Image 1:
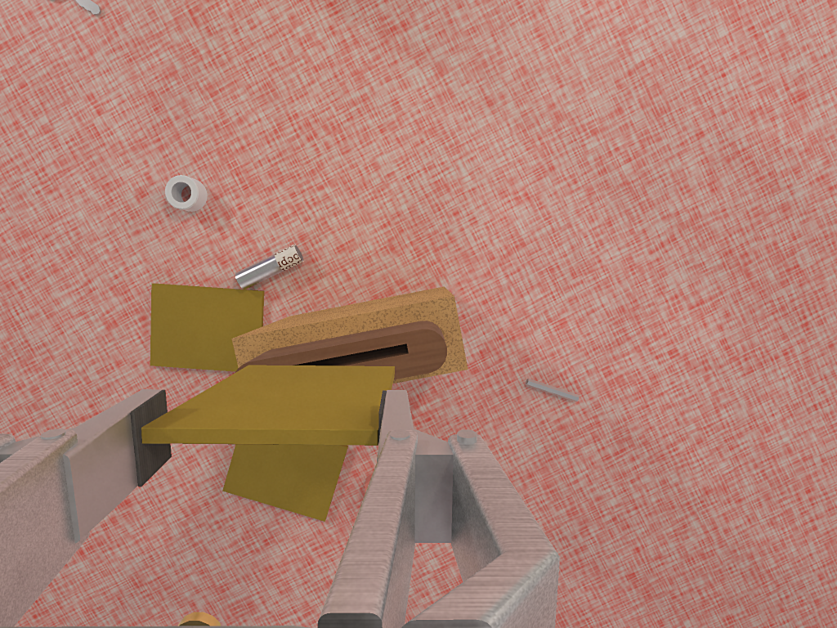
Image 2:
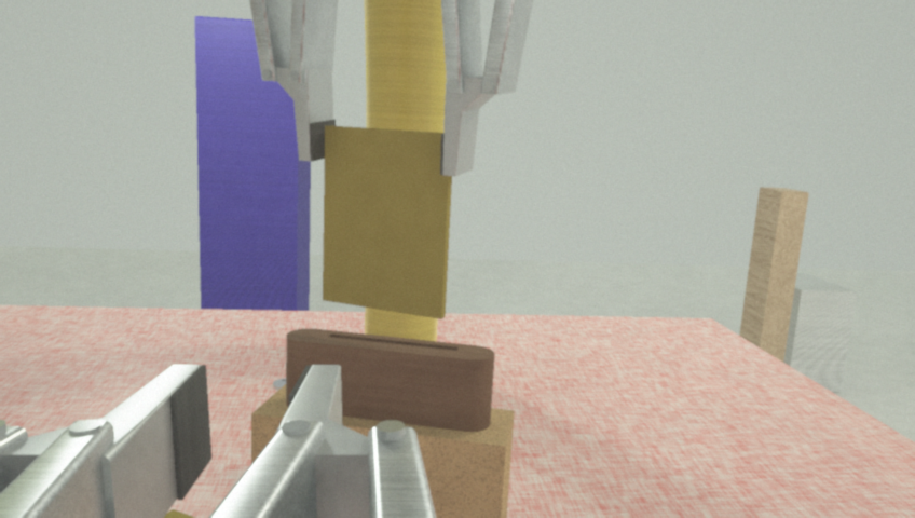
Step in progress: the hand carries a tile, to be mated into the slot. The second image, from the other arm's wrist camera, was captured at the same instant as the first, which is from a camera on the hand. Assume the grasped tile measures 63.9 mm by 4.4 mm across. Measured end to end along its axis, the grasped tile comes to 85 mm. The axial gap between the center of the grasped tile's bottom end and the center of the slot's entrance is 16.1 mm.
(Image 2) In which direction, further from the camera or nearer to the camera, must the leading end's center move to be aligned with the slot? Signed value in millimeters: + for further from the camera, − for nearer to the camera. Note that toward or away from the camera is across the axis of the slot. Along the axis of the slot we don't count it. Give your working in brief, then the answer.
Image 2: leading end at [382, 308], slot at [392, 341]
Image 1: leading end at [321, 370], slot at [340, 361]
Let g be the gap along the axis, d the offset away from image 2's camera, and s the offset to the right in image 2
s ≈ -5.6 mm
In image 2 it looks 15.8 mm out along the axis: 0.95 g + 0.31 d = 15.8
In image 1 it looks -3.8 mm across the axis (right is positive): -0.91 d + 0.41 s = -3.8
Solving: g = 16.1 mm, d = 1.7 mm
Final answer: -1.7
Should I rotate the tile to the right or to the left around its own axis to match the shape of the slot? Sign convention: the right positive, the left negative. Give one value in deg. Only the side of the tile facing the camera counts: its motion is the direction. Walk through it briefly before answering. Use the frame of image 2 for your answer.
Across its leading end, its midline runs from [324, 299] to [443, 318]
Matched to the slot, that would run from [319, 302] to [447, 315]
So it's rolled about 11° to the left
Final answer: 11
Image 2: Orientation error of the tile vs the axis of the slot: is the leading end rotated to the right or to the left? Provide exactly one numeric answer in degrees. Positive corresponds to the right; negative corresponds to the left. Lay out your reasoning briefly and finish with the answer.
Leading end at [382, 308]
50 mm back along its center line: [385, 205]
If it were straight, that would be at [385, 205]
The difference has a component of 0.0 px to the left
At about 2.15 px/mm, that's 0.0 / 2.15 = 0.0 mm
Its rear end leans asin(0.0 / 50) = 0° that way
Final answer: 0
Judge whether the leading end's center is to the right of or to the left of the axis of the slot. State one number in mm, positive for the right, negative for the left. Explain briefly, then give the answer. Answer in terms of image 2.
Leading end at [382, 308], slot at [392, 341]
Gap along the axis ≈ 16.1 mm
Pushed straight in, it lands at [381, 340]
Its miss has a component of 11.5 px to the left
Scale that way ≈ 2.07 px/mm
Offset = 11.5 / 2.07 = 5.6 mm
Final answer: -5.6
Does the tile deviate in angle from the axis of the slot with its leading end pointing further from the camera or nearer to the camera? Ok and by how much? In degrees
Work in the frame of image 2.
0°
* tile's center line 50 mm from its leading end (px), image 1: [292, 401]
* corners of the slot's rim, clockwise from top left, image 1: [272, 369], [406, 343], [408, 353], [274, 378]
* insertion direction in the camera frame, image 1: [0.00, -0.10, 1.00]
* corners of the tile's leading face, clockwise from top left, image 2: [322, 300], [327, 298], [445, 317], [441, 319]
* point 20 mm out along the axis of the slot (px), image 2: [394, 302]
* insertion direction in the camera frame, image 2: [-0.05, 0.98, 0.20]
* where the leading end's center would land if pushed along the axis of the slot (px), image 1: [328, 363]
